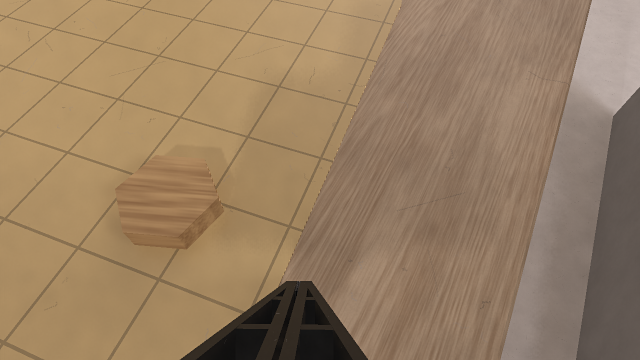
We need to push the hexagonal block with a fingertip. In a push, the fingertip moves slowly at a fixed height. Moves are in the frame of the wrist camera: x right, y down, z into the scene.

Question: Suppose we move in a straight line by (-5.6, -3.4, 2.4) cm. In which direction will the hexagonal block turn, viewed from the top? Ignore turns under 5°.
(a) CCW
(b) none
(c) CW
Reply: b

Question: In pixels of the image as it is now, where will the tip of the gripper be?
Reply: (185, 213)

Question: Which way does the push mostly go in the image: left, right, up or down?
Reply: left

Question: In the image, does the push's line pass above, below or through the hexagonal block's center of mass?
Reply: Through it
